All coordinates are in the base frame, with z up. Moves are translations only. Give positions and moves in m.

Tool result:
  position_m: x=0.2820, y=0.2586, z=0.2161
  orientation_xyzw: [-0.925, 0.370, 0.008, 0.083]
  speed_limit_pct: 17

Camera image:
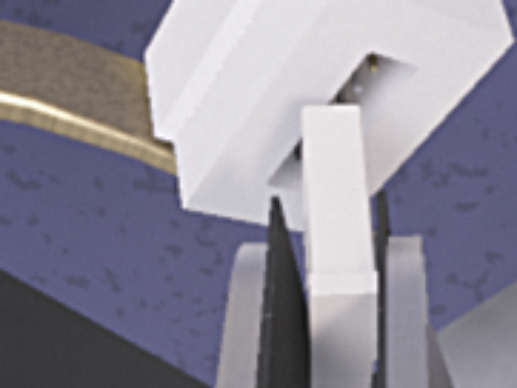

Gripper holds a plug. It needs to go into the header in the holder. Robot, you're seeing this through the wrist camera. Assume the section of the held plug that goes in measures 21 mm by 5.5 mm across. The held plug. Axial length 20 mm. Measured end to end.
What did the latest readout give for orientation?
[-0.925, 0.370, 0.008, 0.083]

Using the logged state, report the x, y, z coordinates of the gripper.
x=0.2820, y=0.2586, z=0.2161

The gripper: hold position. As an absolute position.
x=0.2820, y=0.2586, z=0.2161
